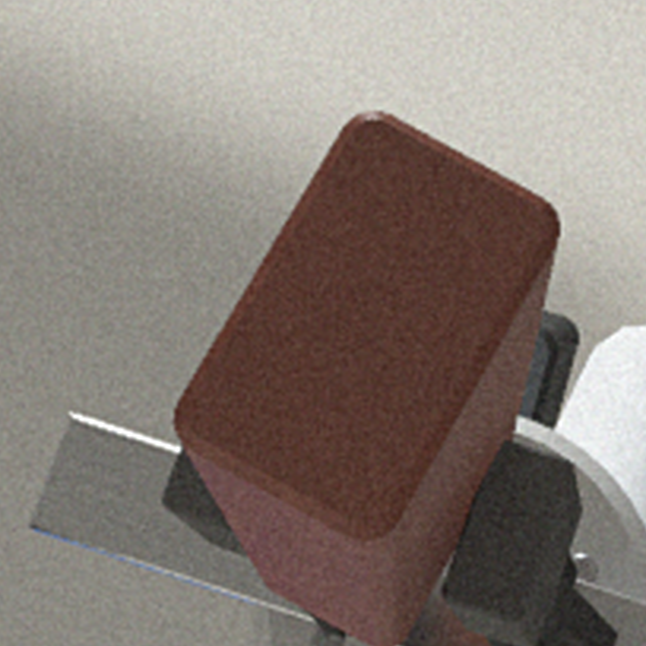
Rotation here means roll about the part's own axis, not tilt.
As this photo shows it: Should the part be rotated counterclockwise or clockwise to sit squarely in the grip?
counterclockwise
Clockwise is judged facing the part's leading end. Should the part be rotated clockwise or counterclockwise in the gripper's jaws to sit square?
counterclockwise
